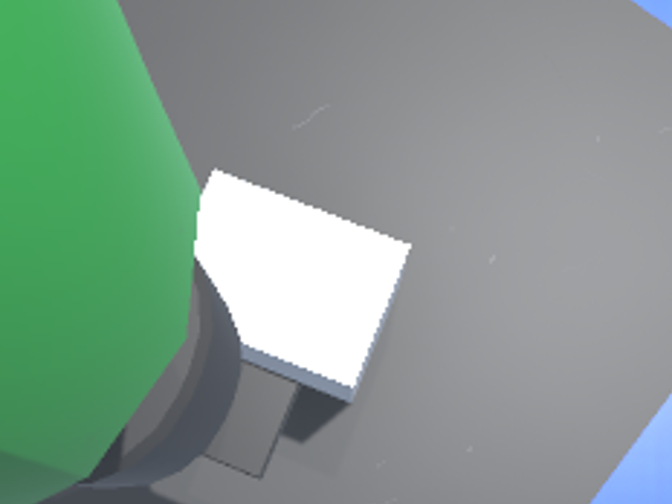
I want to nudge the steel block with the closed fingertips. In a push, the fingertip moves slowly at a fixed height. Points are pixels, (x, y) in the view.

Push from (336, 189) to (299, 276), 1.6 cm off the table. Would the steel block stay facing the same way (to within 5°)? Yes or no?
Yes
